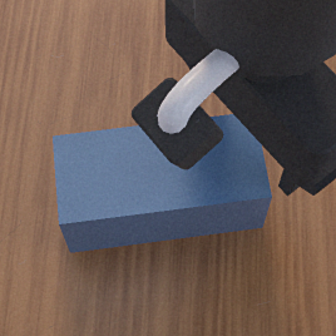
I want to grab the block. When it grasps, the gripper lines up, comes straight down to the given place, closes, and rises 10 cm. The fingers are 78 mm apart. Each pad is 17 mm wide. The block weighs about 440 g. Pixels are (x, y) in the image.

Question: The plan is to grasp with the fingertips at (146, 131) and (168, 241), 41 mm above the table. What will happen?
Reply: It's held firmly, and lifts cleanly.
